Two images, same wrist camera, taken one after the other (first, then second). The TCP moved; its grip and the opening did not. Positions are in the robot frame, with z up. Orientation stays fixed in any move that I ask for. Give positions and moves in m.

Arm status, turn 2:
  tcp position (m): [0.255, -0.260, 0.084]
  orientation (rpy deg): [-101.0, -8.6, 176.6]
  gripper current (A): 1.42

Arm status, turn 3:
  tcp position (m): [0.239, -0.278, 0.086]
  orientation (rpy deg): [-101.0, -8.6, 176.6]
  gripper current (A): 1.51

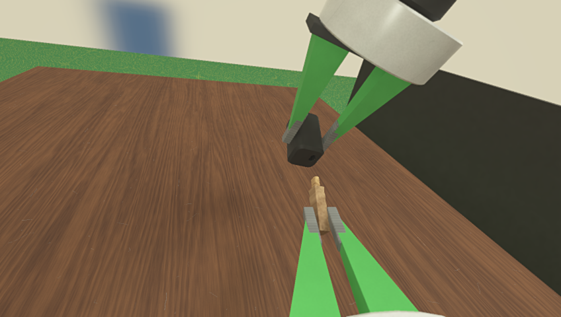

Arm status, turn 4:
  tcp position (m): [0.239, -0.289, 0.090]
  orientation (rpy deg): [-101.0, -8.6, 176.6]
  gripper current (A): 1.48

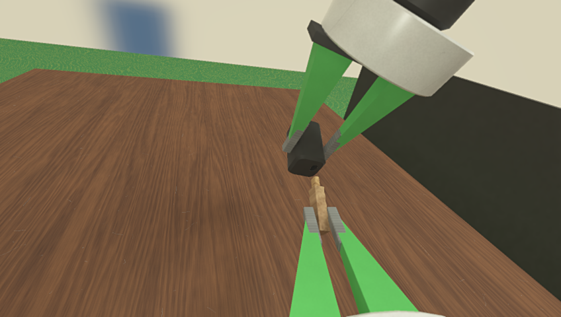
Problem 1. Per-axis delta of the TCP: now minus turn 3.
[0.000, -0.011, 0.004]
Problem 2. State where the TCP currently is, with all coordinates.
[0.239, -0.289, 0.090]
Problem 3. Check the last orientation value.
[-101.0, -8.6, 176.6]
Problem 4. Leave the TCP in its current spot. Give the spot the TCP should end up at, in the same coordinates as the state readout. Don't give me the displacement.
[0.239, -0.289, 0.090]
